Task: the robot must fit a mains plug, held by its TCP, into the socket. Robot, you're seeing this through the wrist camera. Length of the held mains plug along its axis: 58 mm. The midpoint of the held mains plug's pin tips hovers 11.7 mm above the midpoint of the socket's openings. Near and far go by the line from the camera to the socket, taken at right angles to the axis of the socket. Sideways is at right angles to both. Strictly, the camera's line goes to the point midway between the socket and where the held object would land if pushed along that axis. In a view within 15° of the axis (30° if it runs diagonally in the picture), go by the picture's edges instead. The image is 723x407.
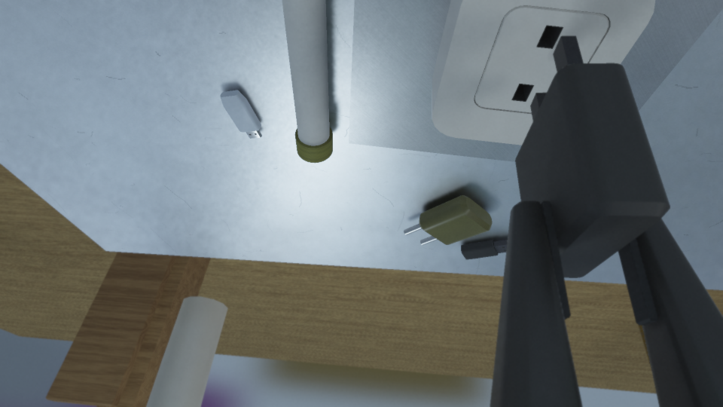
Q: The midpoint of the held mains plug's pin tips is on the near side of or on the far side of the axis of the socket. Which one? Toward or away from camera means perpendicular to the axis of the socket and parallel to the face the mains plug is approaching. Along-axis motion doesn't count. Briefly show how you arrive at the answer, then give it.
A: Tip at (550, 73), socket at (535, 66)
Gap along the axis ≈ 11.7 mm
Pushed straight in, it lands at (544, 49)
Its miss has a component of 13.1 px to the near side
Scale that way ≈ 2.45 px/mm
Offset = 13.1 / 2.45 = 5.3 mm
Answer: near side
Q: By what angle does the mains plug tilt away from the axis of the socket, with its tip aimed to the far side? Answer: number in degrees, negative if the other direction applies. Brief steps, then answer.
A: Tip at (550, 73)
50 mm back along its center line: (582, 222)
If it were straight, that would be at (585, 208)
The difference has a component of 14.1 px to the far side
At about 2.18 px/mm, that's 14.1 / 2.18 = 6.5 mm
Its tail end leans asin(6.5 / 50) = 7° that way, so its tip points to the near side
Answer: -7
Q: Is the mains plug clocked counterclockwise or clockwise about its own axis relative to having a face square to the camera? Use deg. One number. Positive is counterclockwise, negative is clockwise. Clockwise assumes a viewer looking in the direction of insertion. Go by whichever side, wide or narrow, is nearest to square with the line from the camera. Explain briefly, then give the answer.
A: Across its tip, its midline runs from (543, 73) to (557, 73)
Square to the camera, that would run from (543, 75) to (557, 70)
So it's rolled about 26° clockwise
Answer: -26
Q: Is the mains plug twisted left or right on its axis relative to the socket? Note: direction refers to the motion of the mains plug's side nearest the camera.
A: left
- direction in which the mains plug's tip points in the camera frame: [0.05, -0.89, 0.46]
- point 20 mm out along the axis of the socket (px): (544, 108)
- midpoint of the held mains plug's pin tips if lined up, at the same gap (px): (540, 90)
